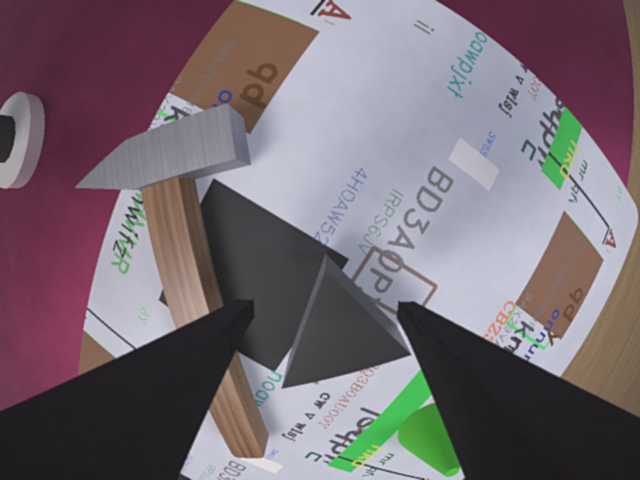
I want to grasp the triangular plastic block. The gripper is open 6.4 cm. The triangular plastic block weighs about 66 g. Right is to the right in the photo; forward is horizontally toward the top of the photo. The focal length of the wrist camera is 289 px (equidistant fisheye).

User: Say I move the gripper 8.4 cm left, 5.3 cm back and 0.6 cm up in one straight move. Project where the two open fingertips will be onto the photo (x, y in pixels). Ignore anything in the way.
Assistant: [126, 381] and [224, 401]

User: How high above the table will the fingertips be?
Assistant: 4.9 cm

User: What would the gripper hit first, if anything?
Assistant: Nothing
